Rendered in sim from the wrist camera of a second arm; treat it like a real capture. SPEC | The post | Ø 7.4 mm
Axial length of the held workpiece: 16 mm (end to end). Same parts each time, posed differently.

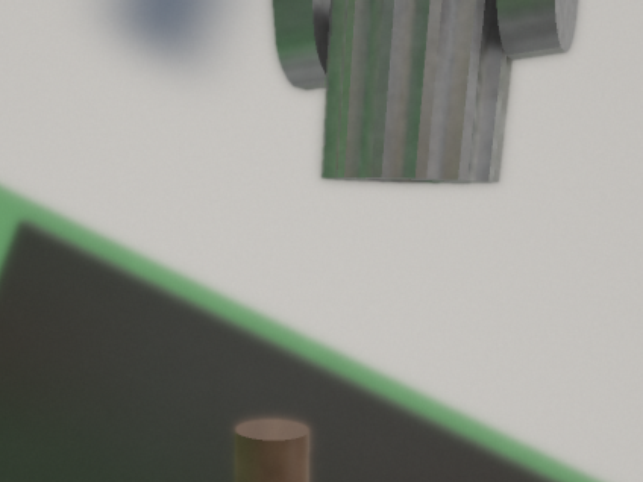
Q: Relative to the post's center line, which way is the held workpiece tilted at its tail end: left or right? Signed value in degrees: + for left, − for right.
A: -2

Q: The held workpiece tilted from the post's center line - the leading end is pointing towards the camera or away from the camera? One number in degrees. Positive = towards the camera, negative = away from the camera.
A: -1
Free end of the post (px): (272, 428)
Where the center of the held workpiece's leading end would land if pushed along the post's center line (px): (396, 422)

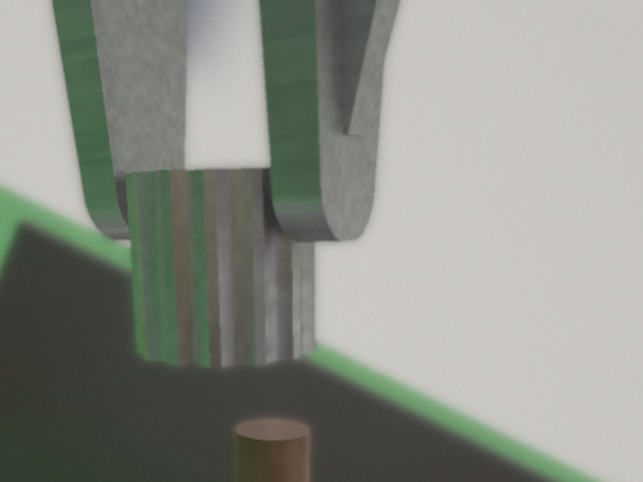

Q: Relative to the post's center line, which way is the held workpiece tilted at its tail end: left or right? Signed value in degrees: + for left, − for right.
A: 2

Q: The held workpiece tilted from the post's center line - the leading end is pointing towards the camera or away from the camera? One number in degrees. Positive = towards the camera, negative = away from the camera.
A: -1
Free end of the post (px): (272, 428)
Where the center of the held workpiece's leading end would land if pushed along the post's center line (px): (227, 437)

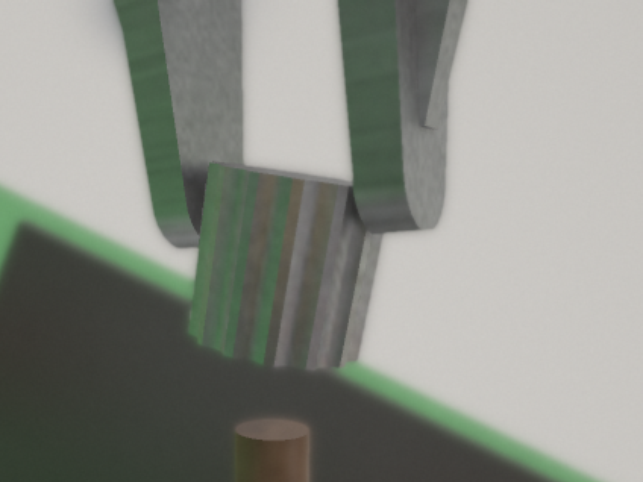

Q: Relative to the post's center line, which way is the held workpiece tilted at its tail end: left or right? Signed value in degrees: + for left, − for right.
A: -8

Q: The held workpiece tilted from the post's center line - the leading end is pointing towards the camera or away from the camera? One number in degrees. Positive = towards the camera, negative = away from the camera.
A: -5
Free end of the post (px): (272, 428)
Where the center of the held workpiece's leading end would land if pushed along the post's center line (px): (272, 428)

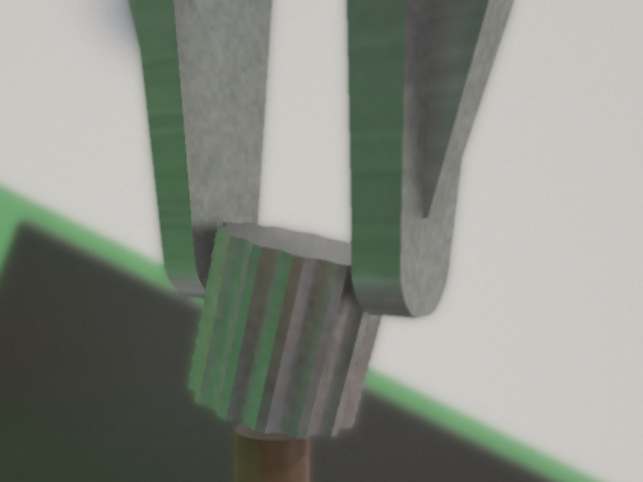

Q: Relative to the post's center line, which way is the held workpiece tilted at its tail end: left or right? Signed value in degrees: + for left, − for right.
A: -12

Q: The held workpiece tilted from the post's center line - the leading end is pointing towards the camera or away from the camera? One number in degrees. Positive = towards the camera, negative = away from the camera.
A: -6
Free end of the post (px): (272, 428)
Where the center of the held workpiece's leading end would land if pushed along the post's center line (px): (270, 428)

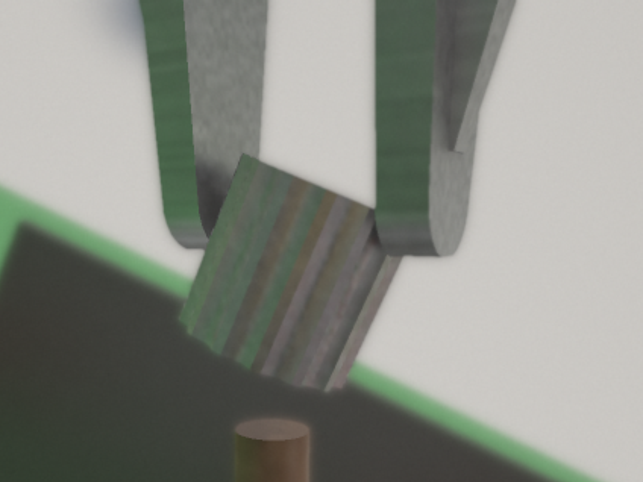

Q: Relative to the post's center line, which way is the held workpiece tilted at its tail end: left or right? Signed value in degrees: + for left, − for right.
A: -22

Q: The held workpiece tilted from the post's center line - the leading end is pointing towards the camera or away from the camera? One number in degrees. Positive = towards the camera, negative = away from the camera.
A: -4
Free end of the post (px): (272, 428)
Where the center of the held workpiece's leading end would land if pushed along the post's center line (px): (261, 435)

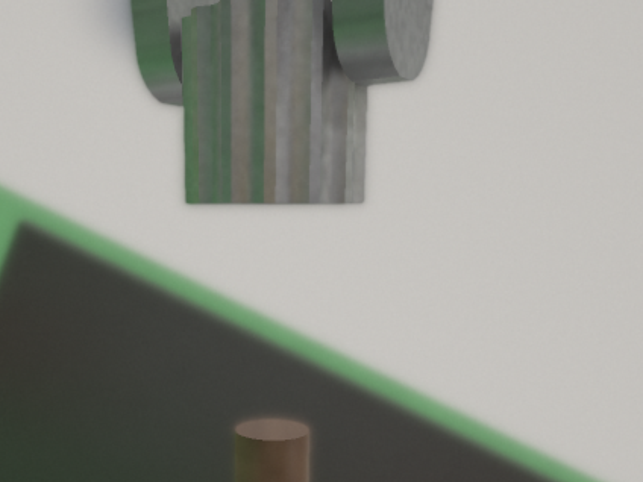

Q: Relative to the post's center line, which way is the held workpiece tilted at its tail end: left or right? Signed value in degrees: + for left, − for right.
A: 0

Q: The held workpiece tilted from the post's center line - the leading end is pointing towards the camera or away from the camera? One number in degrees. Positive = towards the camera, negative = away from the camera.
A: 0
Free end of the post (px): (272, 428)
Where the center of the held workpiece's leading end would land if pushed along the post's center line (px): (272, 428)

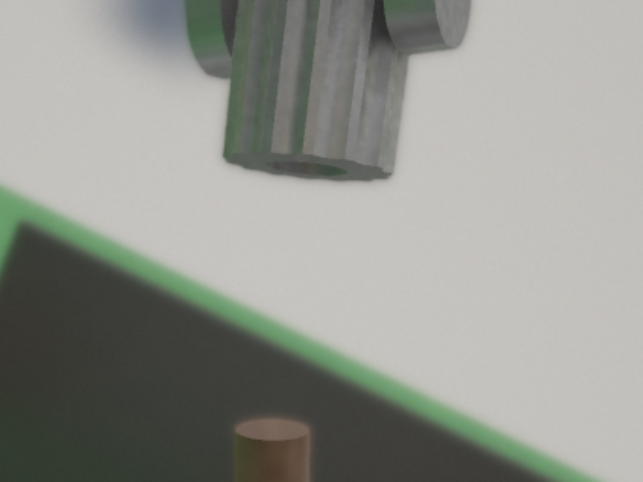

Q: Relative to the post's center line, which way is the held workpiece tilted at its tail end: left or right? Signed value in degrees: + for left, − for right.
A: -6

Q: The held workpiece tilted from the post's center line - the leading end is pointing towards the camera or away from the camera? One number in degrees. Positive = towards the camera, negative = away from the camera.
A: 5
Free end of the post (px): (272, 428)
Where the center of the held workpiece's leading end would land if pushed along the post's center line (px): (302, 418)

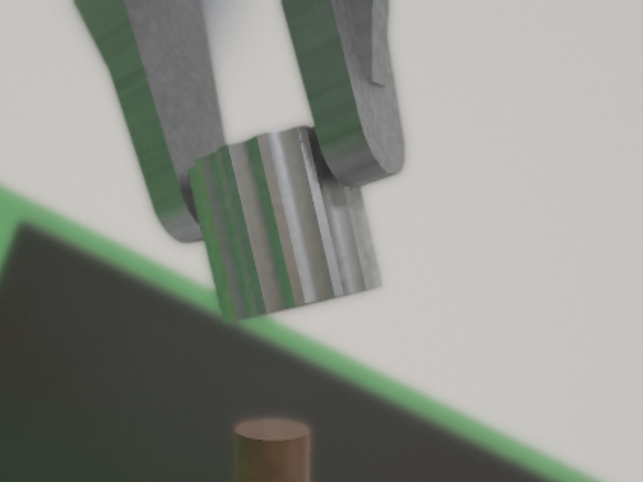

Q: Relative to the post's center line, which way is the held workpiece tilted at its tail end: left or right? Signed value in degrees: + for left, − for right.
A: 14

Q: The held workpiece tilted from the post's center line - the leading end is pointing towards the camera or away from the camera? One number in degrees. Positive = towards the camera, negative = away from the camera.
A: 8
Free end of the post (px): (272, 428)
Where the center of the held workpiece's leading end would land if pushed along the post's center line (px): (300, 416)
